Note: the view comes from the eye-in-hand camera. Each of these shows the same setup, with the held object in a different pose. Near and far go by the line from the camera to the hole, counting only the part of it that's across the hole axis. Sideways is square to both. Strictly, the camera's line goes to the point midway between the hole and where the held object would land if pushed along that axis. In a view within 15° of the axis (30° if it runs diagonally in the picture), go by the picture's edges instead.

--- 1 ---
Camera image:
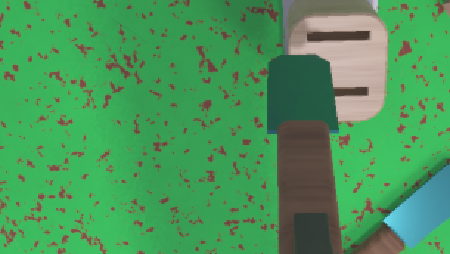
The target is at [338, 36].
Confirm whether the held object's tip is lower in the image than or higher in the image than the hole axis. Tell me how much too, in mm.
lower, 5 mm
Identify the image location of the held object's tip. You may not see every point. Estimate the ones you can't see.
[298, 55]
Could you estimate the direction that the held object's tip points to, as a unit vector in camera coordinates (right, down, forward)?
[-0.02, -0.70, 0.71]

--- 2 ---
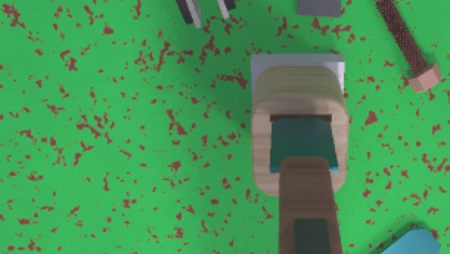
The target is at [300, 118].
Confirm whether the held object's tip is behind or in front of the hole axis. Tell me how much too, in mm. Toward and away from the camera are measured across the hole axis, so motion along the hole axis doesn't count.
0 mm
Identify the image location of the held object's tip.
[300, 118]
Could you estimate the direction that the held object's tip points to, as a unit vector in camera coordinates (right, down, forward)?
[-0.01, -0.51, 0.86]

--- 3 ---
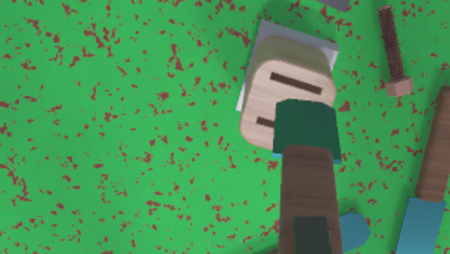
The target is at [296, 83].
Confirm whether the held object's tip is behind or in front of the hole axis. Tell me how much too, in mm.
in front, 7 mm
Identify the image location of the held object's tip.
[305, 101]
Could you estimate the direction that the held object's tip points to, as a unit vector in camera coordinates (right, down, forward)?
[0.01, -0.57, 0.82]

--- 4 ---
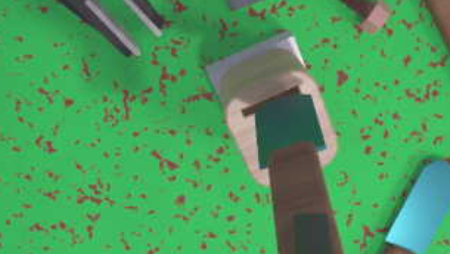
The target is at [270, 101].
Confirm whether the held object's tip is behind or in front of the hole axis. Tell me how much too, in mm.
0 mm
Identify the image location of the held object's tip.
[281, 99]
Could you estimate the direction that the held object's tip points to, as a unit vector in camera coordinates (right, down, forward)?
[-0.08, -0.57, 0.82]

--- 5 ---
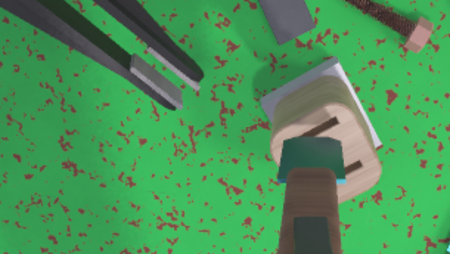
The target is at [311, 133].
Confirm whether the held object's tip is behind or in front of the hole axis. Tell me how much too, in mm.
in front, 2 mm
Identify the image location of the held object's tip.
[312, 137]
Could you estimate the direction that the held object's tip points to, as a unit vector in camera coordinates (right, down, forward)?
[0.04, -0.44, 0.90]

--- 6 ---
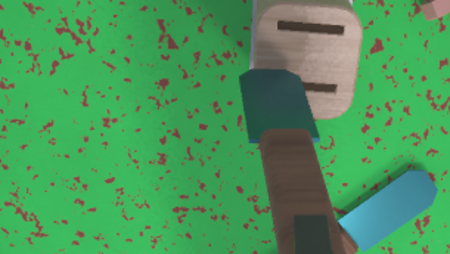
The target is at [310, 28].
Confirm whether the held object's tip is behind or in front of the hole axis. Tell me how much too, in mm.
behind, 16 mm
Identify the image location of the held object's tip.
[267, 69]
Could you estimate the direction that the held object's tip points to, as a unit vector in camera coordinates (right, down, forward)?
[-0.14, -0.66, 0.74]

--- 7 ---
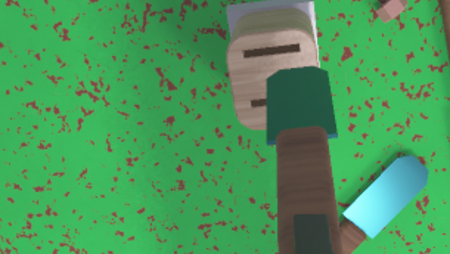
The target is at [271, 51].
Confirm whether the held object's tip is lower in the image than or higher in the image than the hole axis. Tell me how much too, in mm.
higher, 2 mm
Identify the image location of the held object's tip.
[296, 68]
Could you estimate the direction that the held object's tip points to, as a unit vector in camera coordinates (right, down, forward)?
[-0.03, -0.67, 0.75]

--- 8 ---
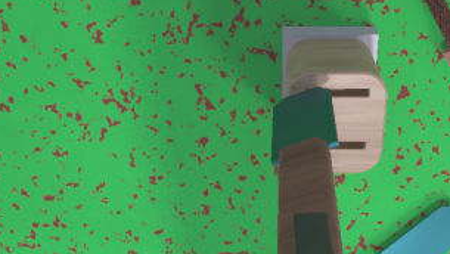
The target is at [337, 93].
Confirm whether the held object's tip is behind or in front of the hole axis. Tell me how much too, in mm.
in front, 3 mm
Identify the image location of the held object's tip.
[301, 92]
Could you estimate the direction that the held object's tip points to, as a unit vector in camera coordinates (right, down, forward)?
[-0.01, -0.59, 0.81]
